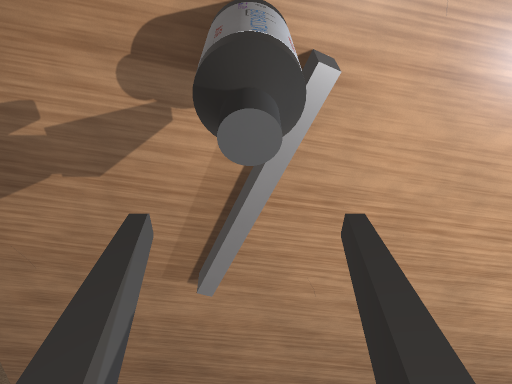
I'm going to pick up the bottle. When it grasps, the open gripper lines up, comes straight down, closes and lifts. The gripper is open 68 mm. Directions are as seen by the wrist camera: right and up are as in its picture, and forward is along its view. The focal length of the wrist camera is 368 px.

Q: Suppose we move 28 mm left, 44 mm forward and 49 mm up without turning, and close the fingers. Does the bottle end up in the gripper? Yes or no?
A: No

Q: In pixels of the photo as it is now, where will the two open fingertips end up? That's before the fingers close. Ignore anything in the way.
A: [118, 110] and [261, 111]

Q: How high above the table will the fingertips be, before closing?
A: 115 mm
